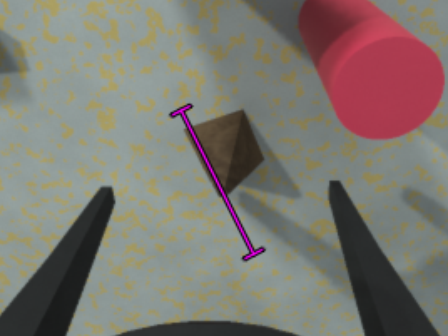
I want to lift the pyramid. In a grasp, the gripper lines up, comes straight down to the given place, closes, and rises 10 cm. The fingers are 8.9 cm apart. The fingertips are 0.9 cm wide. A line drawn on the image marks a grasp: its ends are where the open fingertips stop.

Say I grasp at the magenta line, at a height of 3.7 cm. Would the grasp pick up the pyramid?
Yes
